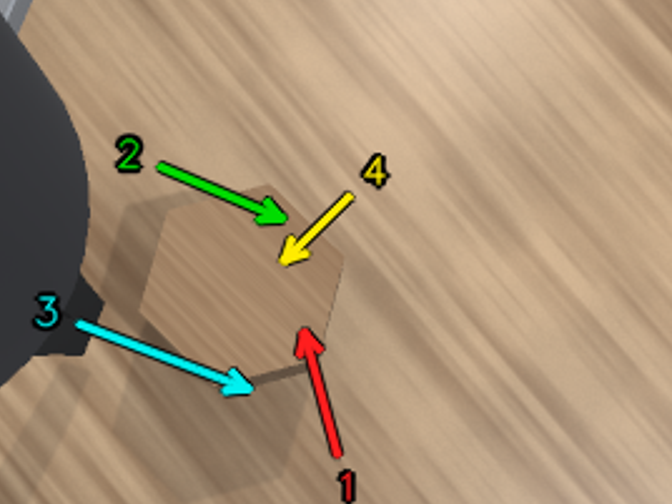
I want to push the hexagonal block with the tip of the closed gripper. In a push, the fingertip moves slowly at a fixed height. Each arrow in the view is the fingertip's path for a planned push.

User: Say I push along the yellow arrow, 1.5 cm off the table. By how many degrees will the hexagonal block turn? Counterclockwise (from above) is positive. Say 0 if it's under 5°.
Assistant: 0
